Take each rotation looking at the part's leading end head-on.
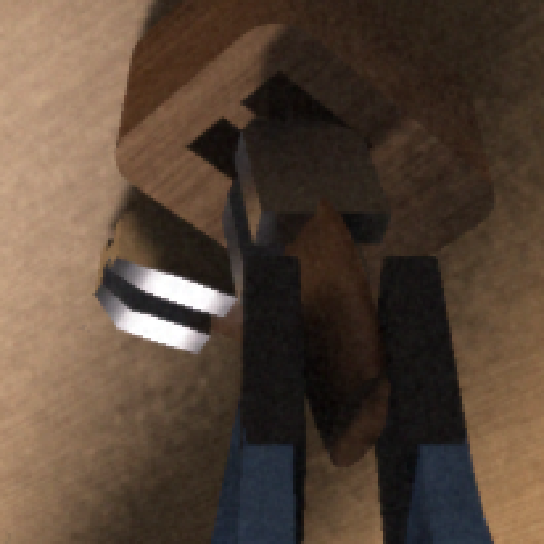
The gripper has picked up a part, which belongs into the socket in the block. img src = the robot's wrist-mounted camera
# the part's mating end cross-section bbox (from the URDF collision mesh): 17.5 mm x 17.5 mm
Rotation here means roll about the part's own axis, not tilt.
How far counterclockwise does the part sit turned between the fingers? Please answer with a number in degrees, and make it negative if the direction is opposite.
+11
